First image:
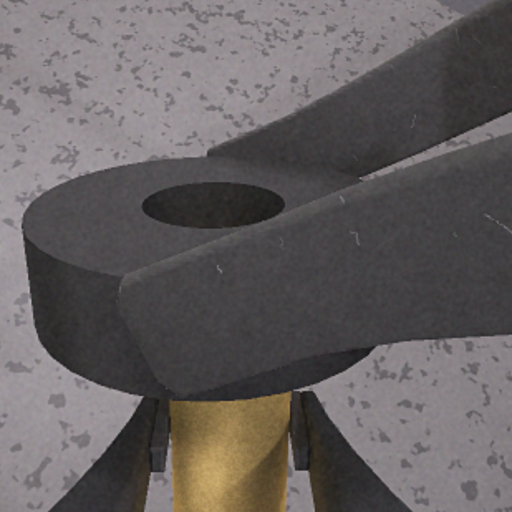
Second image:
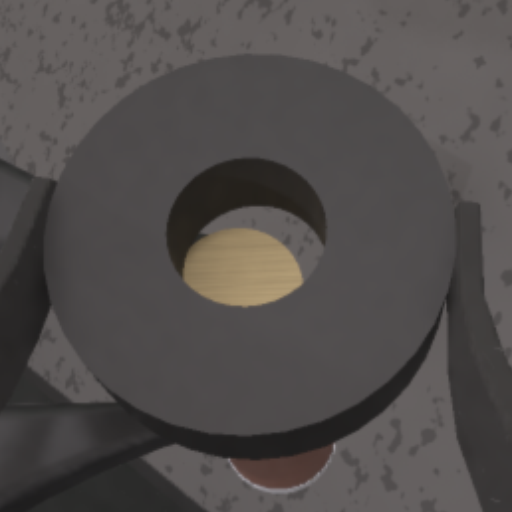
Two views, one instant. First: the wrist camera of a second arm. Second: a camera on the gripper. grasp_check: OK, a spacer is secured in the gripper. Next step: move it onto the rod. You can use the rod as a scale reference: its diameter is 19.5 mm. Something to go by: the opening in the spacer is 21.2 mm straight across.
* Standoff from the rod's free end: 0 mm
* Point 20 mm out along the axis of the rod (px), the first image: (231,184)
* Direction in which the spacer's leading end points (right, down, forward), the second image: [0.10, 0.40, 0.91]
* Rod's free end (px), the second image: (236,290)
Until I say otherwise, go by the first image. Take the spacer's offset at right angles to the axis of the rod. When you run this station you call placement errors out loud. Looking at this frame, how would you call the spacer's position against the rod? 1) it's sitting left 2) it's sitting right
1
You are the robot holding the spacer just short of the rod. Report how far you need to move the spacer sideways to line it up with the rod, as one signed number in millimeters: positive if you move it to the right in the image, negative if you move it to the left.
+2 mm
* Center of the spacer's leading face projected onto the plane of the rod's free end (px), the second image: (255,273)
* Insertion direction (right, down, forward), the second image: [0.10, 0.39, 0.92]
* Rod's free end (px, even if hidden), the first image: (230,309)
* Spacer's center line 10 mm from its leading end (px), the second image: (249,246)
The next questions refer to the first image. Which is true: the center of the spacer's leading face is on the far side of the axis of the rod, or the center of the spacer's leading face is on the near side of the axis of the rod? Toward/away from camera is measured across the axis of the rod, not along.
Far side
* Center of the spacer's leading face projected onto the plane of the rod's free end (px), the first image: (215,300)
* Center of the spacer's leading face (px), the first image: (215,297)
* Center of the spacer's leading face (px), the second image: (255,272)
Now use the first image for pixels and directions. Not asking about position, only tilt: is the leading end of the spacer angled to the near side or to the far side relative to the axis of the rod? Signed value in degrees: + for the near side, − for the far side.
0.1
